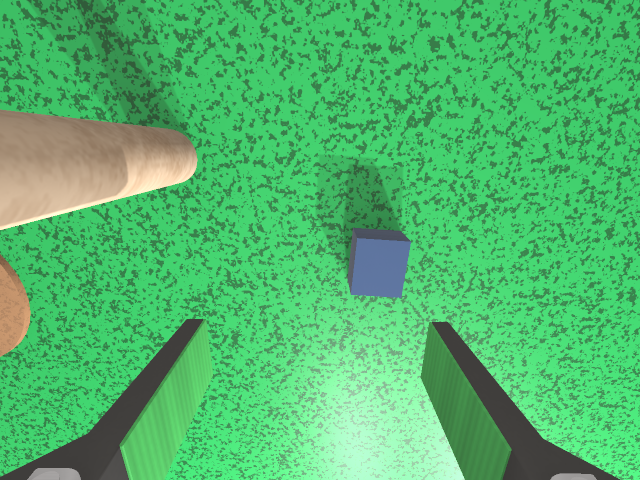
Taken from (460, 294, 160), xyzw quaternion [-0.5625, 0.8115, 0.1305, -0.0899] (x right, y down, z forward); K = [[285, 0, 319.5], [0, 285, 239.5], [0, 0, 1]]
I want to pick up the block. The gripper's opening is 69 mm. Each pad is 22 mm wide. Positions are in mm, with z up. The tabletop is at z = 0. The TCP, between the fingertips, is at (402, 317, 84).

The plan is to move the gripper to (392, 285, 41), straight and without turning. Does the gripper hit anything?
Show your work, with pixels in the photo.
Path of the gripper's tip: (317, 349) to (390, 282)
Height above the table: 84 mm to 41 mm
Nothing is in the way.
Answer: No

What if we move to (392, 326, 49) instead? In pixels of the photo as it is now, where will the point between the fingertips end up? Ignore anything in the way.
(307, 319)

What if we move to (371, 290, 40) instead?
(392, 323)

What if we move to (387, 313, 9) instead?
(334, 281)

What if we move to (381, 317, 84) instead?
(339, 398)
